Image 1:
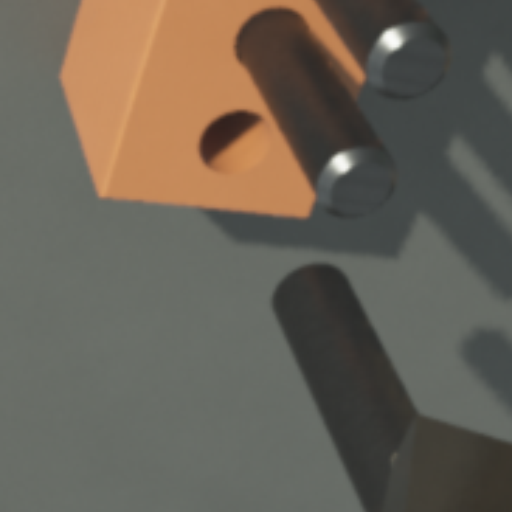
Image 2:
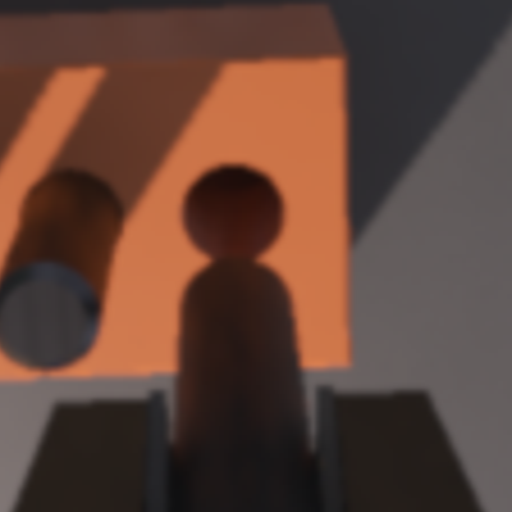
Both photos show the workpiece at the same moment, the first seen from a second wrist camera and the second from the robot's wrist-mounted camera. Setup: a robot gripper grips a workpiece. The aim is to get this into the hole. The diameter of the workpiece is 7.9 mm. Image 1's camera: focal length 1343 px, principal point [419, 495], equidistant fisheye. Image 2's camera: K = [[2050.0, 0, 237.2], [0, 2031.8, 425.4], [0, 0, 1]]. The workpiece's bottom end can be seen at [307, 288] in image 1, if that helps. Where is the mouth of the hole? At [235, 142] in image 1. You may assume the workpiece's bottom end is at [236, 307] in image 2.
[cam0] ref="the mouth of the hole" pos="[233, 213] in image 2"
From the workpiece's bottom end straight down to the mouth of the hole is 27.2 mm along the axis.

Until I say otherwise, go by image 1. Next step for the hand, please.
It's lined up and straight, so push it straight in.
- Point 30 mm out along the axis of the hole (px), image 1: [316, 306]
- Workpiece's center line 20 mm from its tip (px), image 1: [376, 429]
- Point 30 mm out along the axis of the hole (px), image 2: [236, 318]
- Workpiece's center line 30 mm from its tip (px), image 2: [242, 461]
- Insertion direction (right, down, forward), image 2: [-0.01, -0.34, 0.94]
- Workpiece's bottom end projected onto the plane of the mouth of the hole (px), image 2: [233, 214]
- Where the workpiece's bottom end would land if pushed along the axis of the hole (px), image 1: [235, 142]
